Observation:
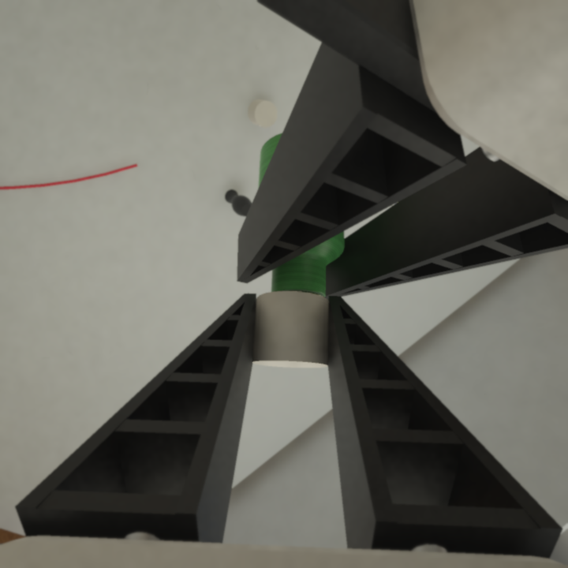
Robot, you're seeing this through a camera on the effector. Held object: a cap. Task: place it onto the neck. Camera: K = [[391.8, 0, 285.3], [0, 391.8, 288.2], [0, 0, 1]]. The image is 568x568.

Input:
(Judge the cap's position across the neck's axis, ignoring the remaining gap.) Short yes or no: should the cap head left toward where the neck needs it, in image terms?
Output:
No
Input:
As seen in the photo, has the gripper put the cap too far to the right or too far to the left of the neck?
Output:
It has put it too far to the left.
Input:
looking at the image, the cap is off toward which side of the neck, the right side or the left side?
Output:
the left side
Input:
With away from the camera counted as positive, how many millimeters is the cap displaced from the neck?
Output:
-4.8 mm
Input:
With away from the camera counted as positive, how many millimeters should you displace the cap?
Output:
4.8 mm
